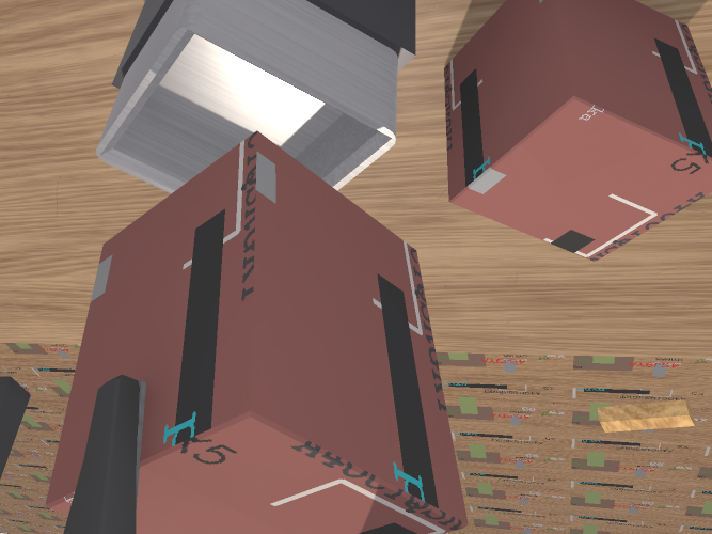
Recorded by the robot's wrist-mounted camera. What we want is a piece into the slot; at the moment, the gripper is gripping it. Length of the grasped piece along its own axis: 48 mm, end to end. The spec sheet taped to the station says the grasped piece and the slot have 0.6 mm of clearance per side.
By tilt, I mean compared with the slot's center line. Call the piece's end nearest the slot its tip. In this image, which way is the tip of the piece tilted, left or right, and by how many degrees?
Left, 7 degrees

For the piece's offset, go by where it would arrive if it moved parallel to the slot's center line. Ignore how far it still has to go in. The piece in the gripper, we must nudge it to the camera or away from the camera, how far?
Away from the camera, 3 mm.

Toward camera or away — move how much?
3 mm away from the camera.

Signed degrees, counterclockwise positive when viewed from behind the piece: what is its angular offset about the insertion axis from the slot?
-14

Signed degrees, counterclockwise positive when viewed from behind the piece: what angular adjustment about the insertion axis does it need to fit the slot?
+14

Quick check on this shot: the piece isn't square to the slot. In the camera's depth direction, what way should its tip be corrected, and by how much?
Toward the camera, 7°

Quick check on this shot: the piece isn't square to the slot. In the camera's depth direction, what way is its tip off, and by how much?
Away from the camera, 7°

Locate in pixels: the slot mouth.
(235, 147)

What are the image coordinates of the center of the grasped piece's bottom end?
(257, 245)

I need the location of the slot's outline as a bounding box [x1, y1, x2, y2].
[110, 40, 378, 230]

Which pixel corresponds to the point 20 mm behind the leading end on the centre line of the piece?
(255, 338)

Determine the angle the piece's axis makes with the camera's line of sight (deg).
51

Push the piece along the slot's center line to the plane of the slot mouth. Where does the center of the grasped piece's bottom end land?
(275, 144)

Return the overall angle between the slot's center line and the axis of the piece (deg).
10
